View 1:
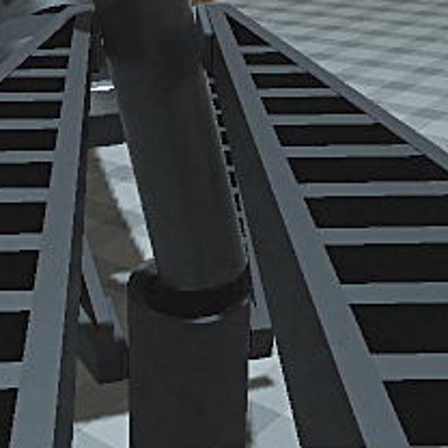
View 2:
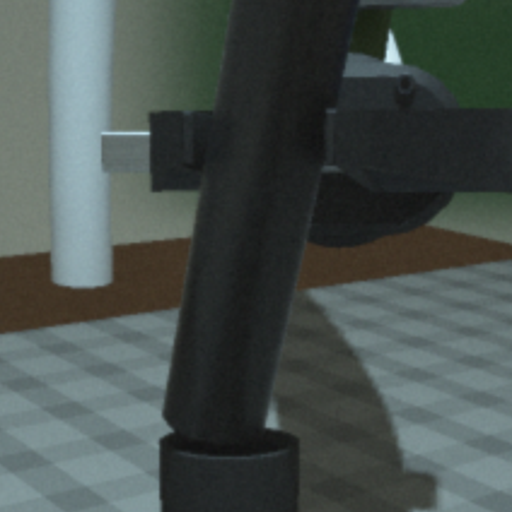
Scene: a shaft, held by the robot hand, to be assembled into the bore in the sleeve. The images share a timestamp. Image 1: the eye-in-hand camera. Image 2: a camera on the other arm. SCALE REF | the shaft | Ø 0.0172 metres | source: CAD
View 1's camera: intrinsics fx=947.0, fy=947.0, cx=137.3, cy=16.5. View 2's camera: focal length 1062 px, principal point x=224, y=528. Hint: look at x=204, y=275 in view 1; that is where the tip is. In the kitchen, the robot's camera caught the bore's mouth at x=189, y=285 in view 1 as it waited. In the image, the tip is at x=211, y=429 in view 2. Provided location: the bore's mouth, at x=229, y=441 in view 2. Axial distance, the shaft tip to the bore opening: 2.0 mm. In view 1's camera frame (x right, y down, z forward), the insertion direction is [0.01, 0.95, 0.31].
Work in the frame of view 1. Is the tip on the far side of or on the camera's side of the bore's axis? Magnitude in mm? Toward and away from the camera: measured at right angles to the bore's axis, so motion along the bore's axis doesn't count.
0.5 mm to the far side

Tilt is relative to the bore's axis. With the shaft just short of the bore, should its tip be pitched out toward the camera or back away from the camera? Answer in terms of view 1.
Back away from the camera

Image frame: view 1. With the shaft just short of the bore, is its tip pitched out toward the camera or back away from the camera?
Out toward the camera

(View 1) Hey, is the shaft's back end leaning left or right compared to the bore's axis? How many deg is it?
13 deg left

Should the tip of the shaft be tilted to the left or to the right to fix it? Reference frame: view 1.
The tip should be tilted to the left.
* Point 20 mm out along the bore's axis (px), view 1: x=190, y=190
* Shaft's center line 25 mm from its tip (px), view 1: x=176, y=151
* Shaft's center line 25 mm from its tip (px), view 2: x=240, y=284
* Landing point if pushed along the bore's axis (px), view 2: x=211, y=440
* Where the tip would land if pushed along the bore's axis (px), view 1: x=204, y=284
